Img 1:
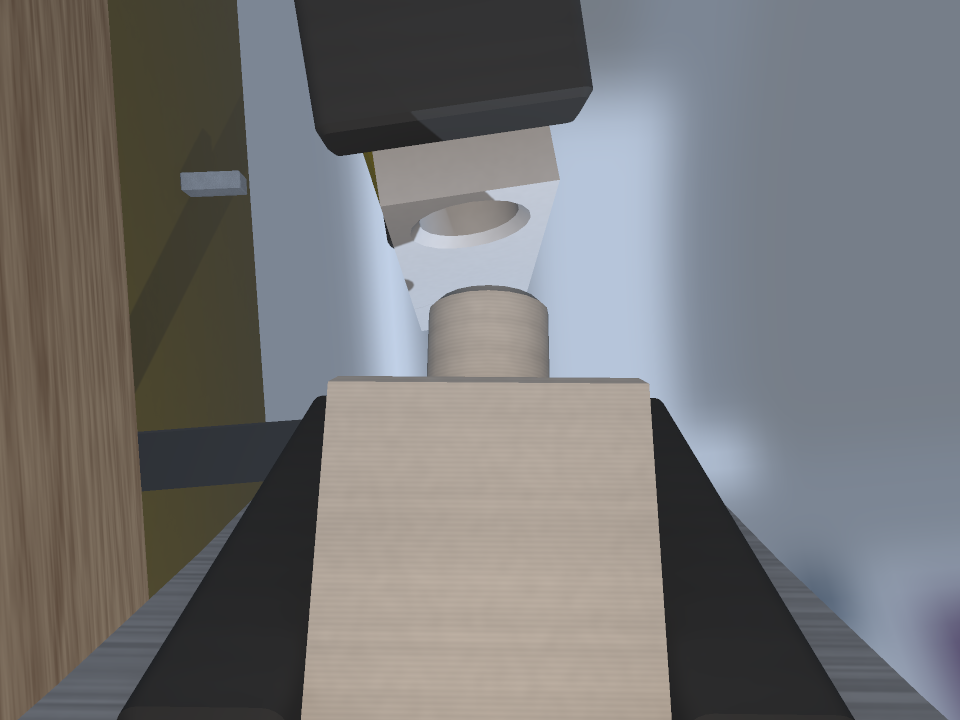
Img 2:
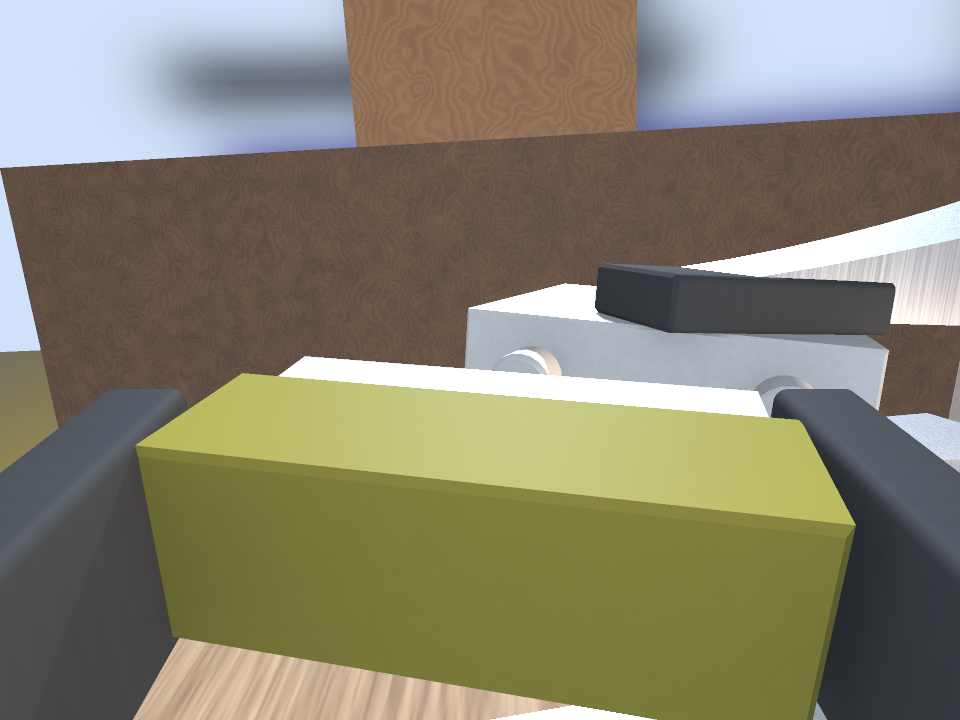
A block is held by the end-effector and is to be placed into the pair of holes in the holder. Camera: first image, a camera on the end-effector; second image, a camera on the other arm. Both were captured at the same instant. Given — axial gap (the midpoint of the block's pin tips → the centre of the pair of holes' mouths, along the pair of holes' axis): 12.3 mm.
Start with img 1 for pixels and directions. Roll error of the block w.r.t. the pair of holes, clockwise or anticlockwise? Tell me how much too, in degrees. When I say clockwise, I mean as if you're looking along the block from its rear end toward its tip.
anticlockwise, 1°
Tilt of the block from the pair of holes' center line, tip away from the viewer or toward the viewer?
away
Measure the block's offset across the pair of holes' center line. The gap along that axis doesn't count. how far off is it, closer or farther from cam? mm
closer, 13 mm
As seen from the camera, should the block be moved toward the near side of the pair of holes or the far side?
far
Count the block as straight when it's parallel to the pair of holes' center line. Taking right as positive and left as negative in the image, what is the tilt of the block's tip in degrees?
10°
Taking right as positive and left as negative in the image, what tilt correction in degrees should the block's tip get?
-10°
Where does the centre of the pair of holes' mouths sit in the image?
(470, 277)
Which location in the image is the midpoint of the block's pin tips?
(488, 371)
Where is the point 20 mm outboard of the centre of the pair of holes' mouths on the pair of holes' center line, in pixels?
(501, 462)
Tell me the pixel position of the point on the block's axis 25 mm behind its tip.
(486, 689)
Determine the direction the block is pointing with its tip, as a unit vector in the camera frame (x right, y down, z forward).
[0.01, -0.95, 0.30]
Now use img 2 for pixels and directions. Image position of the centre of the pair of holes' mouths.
(515, 437)
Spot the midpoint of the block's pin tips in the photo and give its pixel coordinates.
(644, 403)
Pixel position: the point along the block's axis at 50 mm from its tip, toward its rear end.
(675, 343)
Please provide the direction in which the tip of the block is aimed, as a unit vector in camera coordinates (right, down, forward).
[-0.33, 0.16, -0.93]
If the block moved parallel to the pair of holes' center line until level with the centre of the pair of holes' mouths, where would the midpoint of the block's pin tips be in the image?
(645, 454)
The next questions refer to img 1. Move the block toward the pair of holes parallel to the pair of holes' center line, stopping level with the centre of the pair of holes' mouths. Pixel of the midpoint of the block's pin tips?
(465, 236)
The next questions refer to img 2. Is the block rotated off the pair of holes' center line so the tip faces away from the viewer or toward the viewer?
toward
